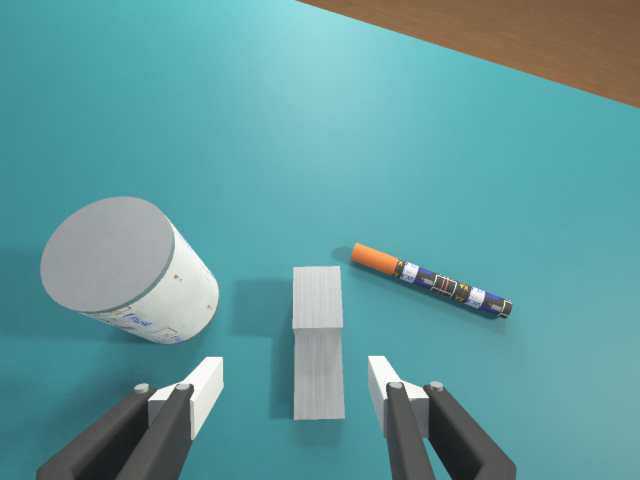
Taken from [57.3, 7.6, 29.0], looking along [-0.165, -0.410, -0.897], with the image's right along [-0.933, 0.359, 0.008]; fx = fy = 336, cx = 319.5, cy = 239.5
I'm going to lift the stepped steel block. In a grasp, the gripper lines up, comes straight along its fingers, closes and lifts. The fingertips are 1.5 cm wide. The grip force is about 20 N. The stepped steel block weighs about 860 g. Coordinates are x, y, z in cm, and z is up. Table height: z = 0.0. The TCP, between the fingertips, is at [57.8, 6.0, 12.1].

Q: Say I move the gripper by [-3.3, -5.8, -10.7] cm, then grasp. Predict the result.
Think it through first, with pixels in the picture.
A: Open fingertips: [276, 300] and [357, 299]
Their height above the table: 1.4 cm
Way in: clear.
The fingers overlap it by 3.8 cm from their tips.
Width at the pads: 3.7 cm
Once gripped, the pads press on it head-on.
Weight: about 860 g
Center of mass: [317, 325]
The pads can hold that.
Answer: It's held firmly, and lifts cleanly.

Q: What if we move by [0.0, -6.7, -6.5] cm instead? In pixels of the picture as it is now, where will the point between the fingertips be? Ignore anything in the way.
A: [270, 287]

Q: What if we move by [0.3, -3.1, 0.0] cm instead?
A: [270, 312]

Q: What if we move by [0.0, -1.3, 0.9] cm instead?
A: [284, 341]

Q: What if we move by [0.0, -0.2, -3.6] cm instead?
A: [297, 373]
